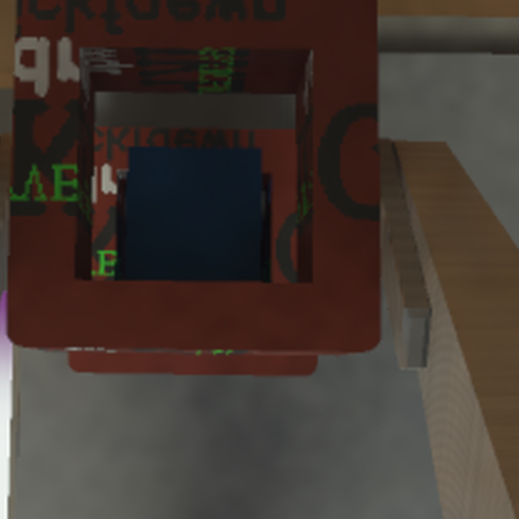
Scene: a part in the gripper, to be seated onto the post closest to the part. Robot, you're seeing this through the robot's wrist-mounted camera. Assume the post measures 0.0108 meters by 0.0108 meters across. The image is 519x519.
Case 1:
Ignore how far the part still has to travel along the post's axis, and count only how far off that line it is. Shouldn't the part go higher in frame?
No
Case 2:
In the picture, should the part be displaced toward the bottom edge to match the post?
Yes
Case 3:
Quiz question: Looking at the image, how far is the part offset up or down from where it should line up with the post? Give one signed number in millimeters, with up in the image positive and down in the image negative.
+2 mm
